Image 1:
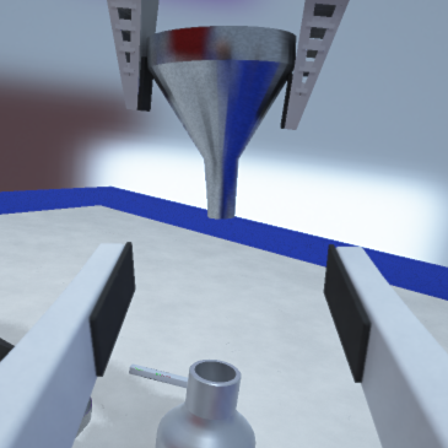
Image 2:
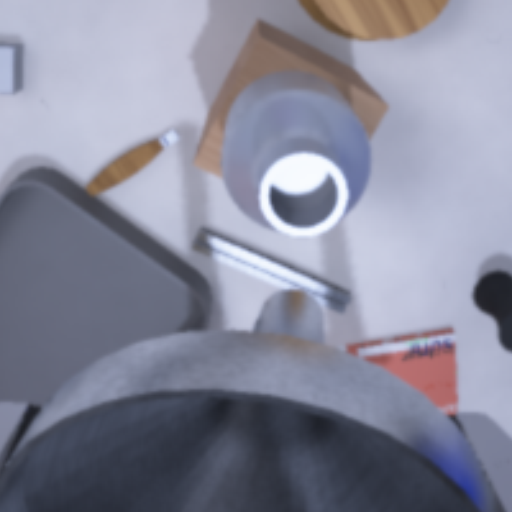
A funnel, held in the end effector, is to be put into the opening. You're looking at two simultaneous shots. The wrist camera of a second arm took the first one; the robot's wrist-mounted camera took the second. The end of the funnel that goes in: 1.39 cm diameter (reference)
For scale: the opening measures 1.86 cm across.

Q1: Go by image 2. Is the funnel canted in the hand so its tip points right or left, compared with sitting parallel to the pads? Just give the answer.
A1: right
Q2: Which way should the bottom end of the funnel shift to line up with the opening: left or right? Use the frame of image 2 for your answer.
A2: right
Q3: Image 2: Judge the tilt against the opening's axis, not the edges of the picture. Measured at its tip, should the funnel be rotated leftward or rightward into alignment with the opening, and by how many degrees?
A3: Leftward, 7°
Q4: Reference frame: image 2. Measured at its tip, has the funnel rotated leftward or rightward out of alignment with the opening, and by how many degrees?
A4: Rightward, 7°
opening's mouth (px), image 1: (215,371)
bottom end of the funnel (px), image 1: (221,216)
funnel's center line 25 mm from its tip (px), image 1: (221,153)
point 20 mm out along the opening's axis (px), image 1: (221,330)
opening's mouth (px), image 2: (303,195)
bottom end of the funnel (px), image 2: (292,317)
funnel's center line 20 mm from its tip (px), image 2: (280,378)
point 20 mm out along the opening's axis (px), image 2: (309,221)
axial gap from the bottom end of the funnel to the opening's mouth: 69 mm
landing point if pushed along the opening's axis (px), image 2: (279,195)
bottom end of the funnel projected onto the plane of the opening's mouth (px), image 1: (201,369)
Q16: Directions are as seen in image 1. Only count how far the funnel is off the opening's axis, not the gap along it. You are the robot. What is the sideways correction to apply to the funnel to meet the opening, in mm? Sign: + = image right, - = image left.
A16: +6 mm
